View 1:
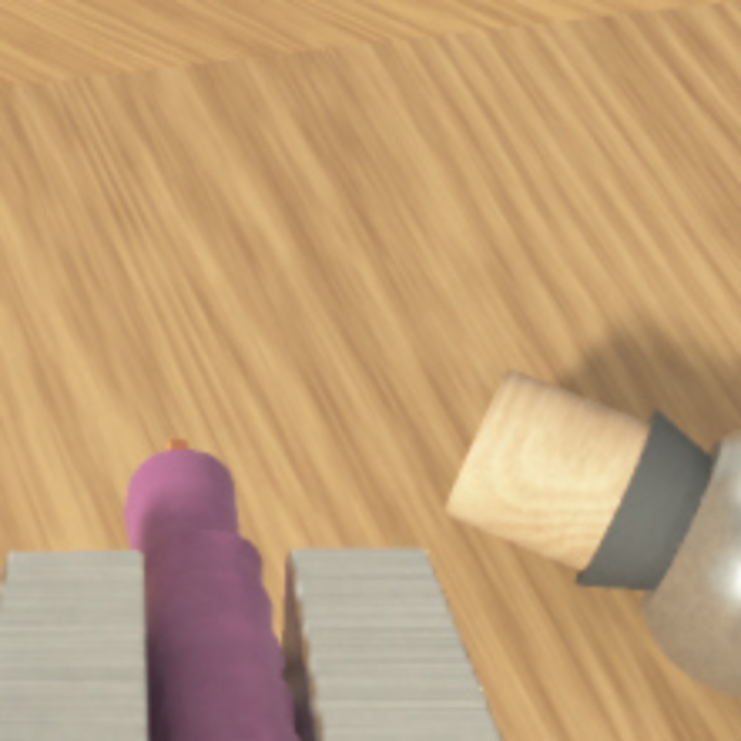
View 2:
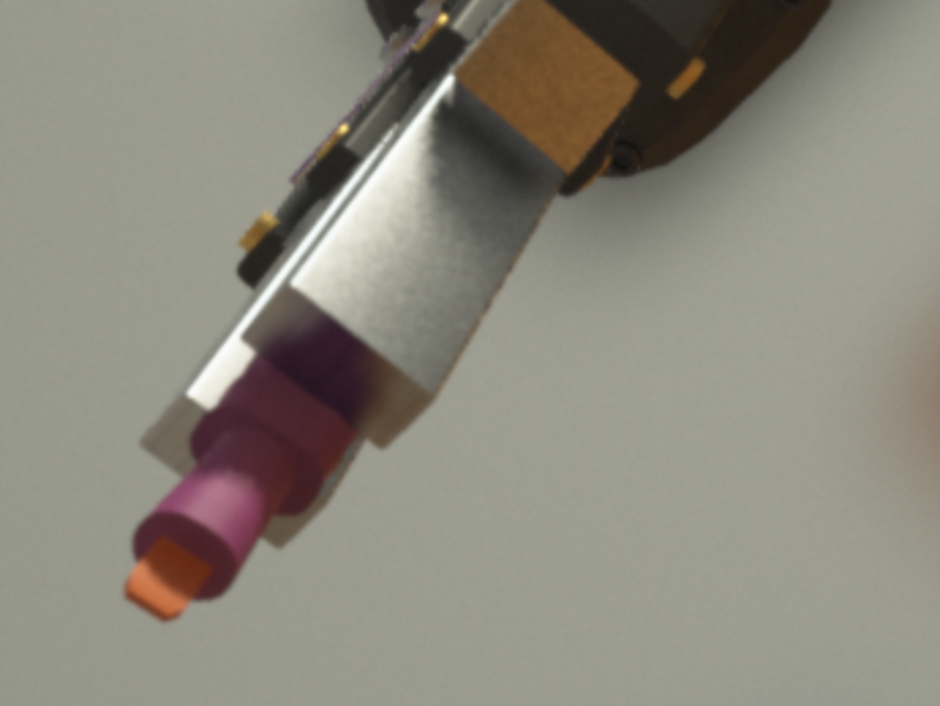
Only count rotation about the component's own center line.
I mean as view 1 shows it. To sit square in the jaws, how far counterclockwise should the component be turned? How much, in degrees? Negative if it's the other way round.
7.8
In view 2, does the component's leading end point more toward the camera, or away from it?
Toward
